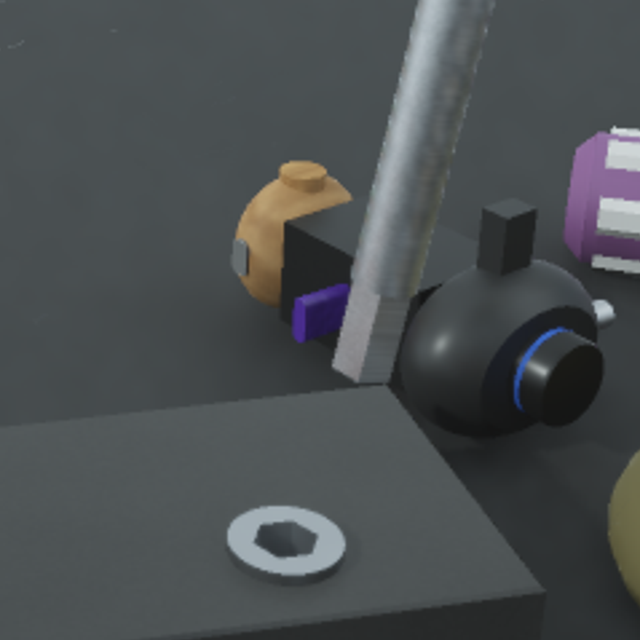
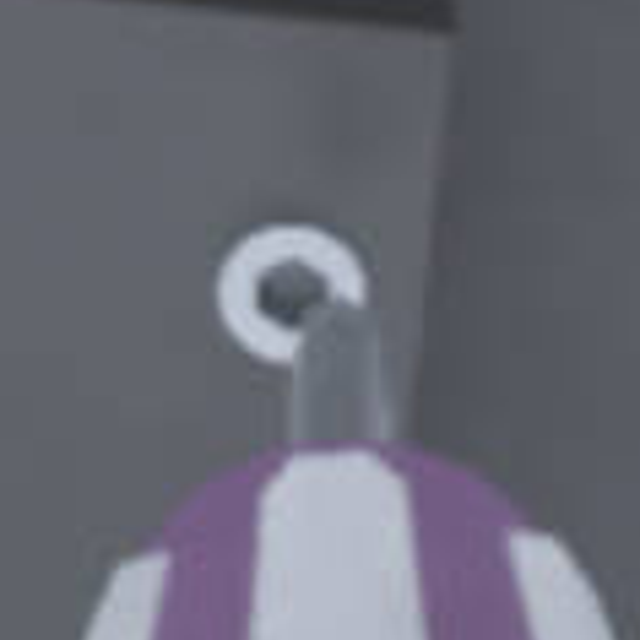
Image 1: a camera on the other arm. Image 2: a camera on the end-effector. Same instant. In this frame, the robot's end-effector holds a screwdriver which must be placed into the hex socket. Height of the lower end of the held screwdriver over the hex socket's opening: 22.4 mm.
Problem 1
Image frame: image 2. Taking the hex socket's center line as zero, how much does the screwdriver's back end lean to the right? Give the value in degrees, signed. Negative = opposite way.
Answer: 1
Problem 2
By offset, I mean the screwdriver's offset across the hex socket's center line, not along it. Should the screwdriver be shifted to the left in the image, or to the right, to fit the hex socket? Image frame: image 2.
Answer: It should be shifted to the left.
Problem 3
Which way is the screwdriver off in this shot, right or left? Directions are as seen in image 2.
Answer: It's off to the right.
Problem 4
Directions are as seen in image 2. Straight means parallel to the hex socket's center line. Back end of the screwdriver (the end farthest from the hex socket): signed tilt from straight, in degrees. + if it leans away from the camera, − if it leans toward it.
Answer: -9°
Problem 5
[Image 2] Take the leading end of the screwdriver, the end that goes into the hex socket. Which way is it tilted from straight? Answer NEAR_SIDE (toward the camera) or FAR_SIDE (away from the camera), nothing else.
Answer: FAR_SIDE
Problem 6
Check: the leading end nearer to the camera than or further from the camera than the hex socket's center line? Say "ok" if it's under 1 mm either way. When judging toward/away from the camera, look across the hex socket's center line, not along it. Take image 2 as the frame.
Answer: Nearer
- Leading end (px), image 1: (361, 370)
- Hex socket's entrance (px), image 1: (285, 539)
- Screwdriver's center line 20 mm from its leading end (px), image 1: (407, 190)
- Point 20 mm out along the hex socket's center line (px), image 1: (295, 378)
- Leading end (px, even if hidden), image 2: (337, 333)
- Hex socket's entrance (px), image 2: (292, 295)
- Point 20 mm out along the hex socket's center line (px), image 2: (282, 382)
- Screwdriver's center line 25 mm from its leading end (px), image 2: (339, 410)
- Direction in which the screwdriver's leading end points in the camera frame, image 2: [-0.06, 0.05, 1.00]
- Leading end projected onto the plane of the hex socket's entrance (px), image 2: (342, 239)
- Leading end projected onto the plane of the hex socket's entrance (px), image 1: (347, 553)
